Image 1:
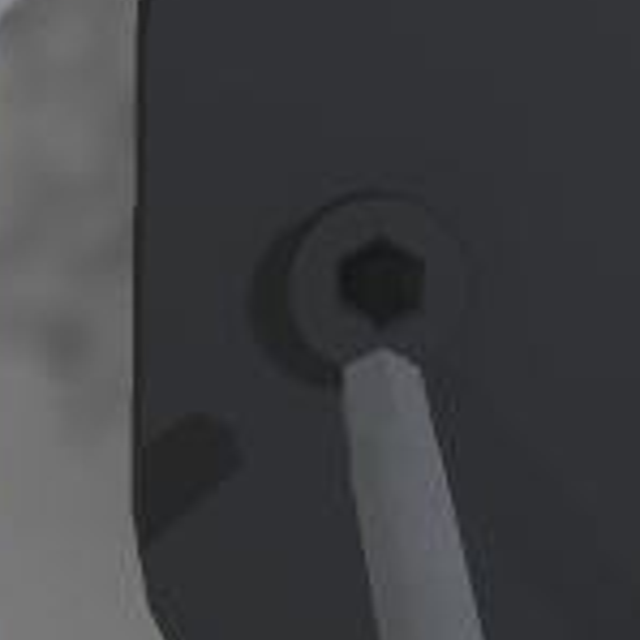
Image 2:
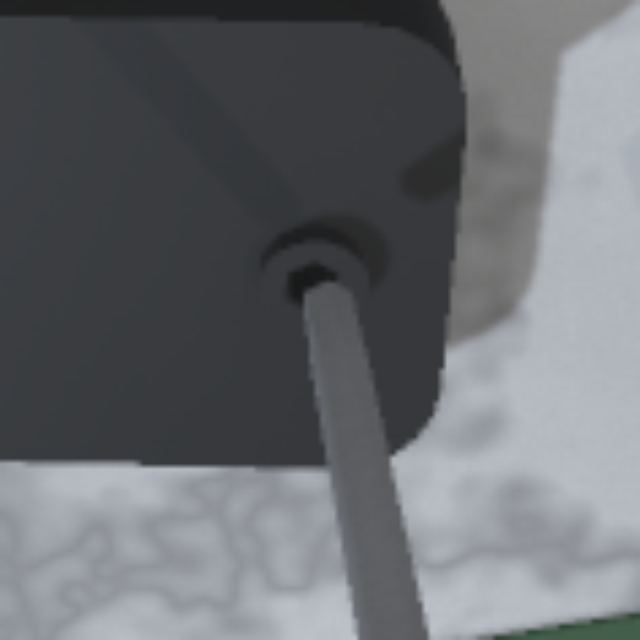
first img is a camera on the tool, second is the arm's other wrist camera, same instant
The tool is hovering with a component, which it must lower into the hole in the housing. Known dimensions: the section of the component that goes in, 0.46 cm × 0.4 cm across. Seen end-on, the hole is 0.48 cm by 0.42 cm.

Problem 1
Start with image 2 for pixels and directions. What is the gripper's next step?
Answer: Swing the component's back end 3 deg left and 11 deg away from the camera, pivoting on its tip. Move the component 1 mm left and 4 mm away from the camera. Then guide it straight in.
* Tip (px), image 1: [380, 385]
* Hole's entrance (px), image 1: [378, 286]
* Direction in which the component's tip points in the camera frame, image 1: [0.01, -0.36, 0.93]
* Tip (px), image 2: [327, 303]
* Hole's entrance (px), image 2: [313, 286]
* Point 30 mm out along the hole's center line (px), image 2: [329, 505]
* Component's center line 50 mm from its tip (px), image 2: [388, 611]
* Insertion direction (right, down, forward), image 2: [0.03, -0.53, 0.85]
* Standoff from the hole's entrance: 8 mm
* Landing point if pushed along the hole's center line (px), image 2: [323, 251]
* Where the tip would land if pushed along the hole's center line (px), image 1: [364, 354]
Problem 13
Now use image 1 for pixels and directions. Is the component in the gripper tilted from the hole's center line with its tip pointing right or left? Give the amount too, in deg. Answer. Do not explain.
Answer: Right, 1 deg
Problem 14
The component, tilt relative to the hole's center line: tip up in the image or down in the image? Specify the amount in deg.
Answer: Up, 11 deg
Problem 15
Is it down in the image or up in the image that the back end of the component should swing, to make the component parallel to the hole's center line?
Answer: Up
